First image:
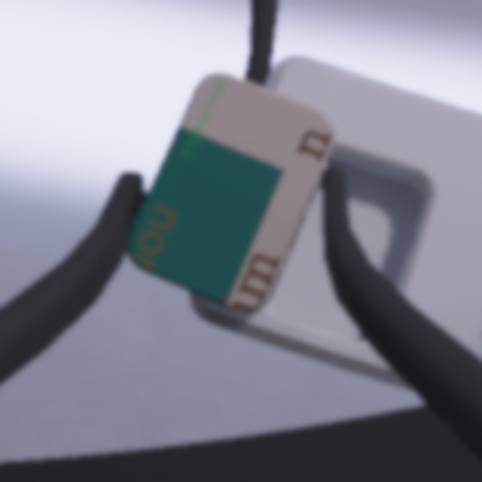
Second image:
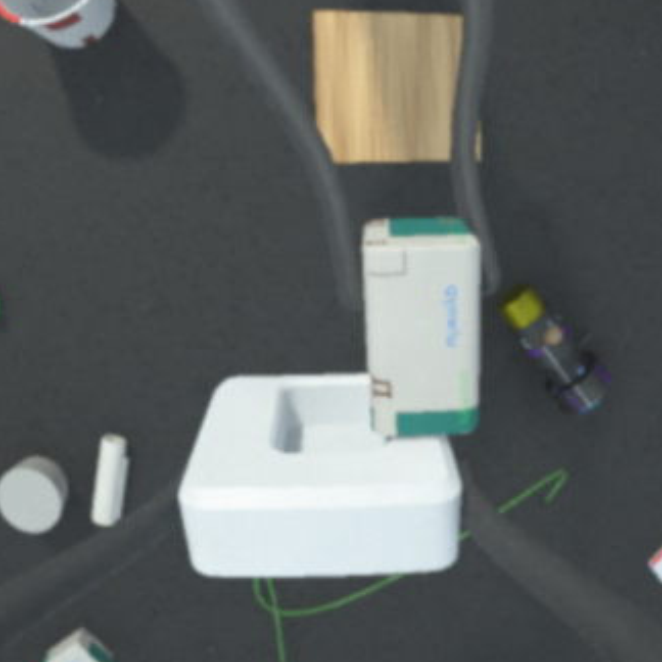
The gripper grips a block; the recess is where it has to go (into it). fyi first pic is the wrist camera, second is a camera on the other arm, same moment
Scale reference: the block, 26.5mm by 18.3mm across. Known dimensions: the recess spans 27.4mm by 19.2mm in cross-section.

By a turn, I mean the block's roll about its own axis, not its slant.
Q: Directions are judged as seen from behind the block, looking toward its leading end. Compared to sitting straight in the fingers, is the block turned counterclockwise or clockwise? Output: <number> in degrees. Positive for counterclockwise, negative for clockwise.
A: -23.8
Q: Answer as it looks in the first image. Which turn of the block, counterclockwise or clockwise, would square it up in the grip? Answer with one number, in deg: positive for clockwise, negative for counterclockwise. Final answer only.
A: -23.8
